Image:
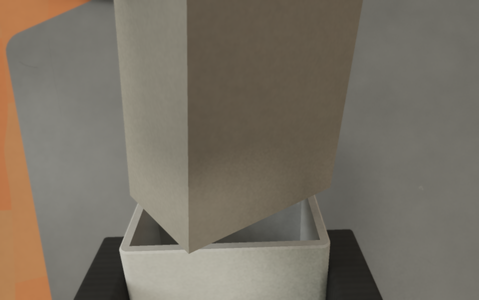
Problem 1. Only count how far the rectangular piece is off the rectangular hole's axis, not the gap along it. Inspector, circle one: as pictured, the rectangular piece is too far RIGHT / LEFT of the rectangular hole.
Right

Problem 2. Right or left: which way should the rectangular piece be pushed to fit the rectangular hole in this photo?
It should be pushed to the left.

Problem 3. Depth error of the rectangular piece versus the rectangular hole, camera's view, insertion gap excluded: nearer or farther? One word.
nearer

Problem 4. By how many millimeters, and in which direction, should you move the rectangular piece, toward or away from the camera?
5.9 mm away from the camera

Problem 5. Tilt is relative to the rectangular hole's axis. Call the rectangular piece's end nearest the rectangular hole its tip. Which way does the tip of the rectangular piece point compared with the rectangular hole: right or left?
Left

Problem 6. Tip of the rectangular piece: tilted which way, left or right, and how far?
5° to the left

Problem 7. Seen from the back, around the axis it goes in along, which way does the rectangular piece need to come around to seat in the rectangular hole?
Clockwise

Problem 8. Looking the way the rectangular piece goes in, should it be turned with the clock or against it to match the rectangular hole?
With it

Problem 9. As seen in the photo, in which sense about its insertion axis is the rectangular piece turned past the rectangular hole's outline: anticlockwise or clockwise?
anticlockwise
